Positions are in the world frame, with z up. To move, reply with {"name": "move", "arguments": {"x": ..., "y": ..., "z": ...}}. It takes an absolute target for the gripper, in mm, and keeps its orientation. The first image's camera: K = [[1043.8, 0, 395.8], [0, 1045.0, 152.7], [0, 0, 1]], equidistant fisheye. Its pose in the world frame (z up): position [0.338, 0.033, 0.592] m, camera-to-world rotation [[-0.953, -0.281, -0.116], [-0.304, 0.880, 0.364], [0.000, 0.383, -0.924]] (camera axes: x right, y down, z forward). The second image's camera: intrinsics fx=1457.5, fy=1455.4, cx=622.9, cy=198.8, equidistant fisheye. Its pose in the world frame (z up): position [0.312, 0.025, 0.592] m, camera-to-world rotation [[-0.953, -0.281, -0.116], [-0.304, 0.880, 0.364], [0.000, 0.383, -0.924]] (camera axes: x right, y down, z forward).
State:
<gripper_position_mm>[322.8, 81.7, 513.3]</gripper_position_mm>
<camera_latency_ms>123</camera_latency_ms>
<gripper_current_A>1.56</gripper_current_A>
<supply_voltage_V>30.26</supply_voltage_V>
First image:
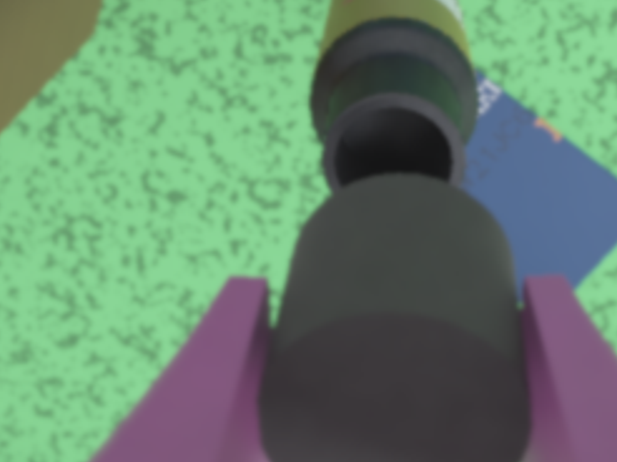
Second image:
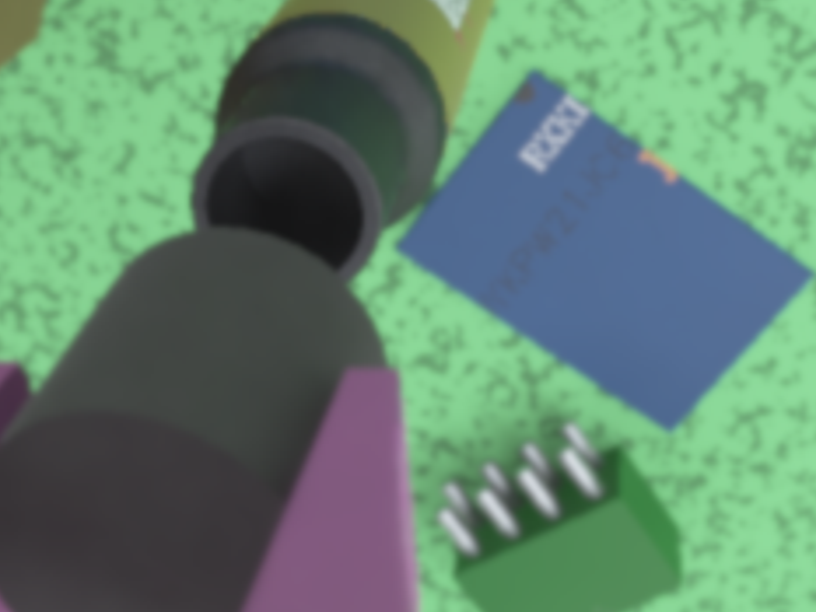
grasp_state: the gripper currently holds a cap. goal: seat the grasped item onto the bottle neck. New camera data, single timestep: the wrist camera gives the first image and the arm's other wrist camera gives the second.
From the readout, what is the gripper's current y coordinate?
81.7 mm

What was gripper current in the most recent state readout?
1.56 A

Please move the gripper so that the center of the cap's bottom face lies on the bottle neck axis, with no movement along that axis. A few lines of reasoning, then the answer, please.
Now at [322.8, 81.7, 513.3]
Move by [1.8, -2.7, 0.0]
x: 322.8 + 1.8 = 324.6
y: 81.7 - 2.7 = 79.0
z: 513.3 + 0.0 = 513.3
=> {"name": "move", "arguments": {"x": 324.6, "y": 79.0, "z": 513.3}}
